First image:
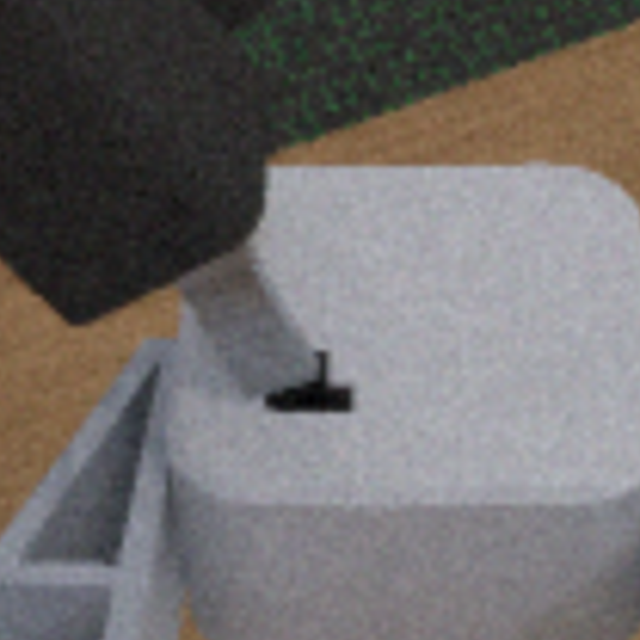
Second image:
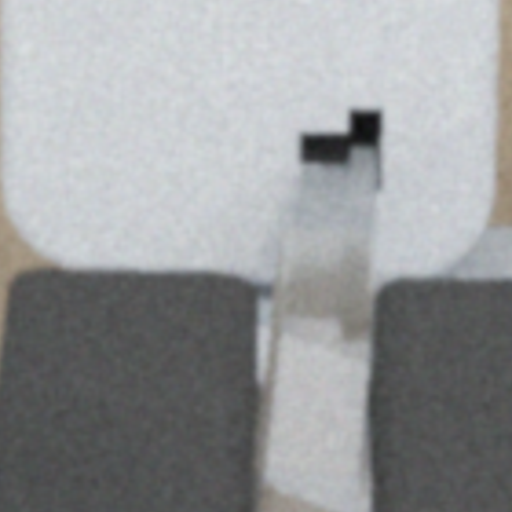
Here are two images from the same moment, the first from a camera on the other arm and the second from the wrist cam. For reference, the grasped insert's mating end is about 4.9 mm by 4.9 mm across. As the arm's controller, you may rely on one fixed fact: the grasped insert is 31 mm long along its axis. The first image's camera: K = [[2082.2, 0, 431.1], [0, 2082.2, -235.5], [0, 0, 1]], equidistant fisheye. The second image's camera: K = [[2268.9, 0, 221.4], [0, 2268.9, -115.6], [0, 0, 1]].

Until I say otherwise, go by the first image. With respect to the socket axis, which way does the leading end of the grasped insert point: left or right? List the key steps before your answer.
Leading end at (285, 364)
10 mm back along its center line: (217, 251)
If it were straight, that would be at (278, 247)
The difference has a component of 61.0 px left
At about 16.58 px/mm, that's 61.0 / 16.58 = 3.7 mm
Its tail end leans asin(3.7 / 10) = 22° that way, so its leading end points right
Final answer: Right
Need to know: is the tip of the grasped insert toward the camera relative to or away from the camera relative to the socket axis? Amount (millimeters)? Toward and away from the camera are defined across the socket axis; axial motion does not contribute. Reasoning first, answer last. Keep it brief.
The first image: leading end at (285, 364), socket at (310, 379)
The second image: leading end at (339, 177), socket at (340, 149)
Let g be the gap along the axis, d the offset away from the first image's camera, and s the offset to the right in the first image
s ≈ -1.5 mm
In the first image it looks 1.0 mm out along the axis: 0.7 g + 0.71 d + 0.01 s = 1.0
In the second image it looks 0.0 mm across the axis (right is positive): -0.99 d - 0.11 s = 0.0
Solving: g = 1.3 mm, d = 0.2 mm
Final answer: Away, 0.2 mm
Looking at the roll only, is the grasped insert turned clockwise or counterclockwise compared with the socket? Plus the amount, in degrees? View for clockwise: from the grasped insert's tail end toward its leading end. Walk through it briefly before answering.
Across its leading end, its midline runs from (250, 374) to (320, 354)
Matched to the socket, that would run from (250, 374) to (320, 354)
So it's rolled about 0°
Final answer: 0°
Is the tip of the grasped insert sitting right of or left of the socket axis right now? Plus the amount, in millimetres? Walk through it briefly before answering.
Leading end at (285, 364), socket at (310, 379)
Gap along the axis ≈ 1.4 mm
Pushed straight in, it lands at (286, 379)
Its miss has a component of 24.3 px left
Scale that way ≈ 15.78 px/mm
Offset = 24.3 / 15.78 = 1.5 mm
Final answer: Left, 1.5 mm
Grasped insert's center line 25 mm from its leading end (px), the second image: (314, 440)
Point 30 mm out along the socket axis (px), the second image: (334, 276)
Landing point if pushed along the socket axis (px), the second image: (339, 172)
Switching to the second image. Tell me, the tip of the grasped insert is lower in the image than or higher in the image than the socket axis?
Lower
